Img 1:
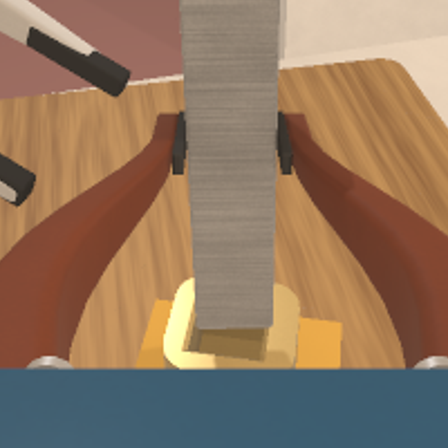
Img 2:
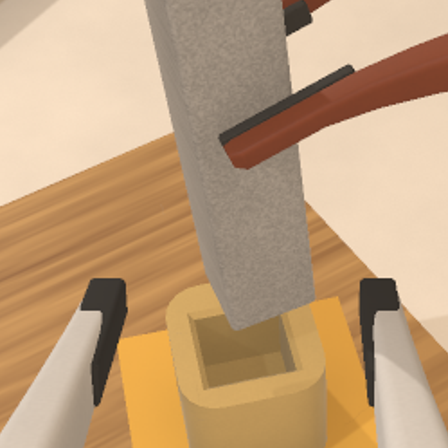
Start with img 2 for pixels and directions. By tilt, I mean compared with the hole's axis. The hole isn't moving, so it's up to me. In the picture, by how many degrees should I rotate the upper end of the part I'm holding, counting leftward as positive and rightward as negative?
-3°
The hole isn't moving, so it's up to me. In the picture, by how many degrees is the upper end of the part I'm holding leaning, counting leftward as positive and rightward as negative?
3°
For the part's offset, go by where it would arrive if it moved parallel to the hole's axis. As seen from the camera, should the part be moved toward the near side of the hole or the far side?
near
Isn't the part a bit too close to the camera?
No
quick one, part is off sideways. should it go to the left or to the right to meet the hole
to the left
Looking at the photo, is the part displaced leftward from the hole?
No
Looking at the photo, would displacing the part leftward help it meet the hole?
Yes
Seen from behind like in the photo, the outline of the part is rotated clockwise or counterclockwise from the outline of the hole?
counterclockwise
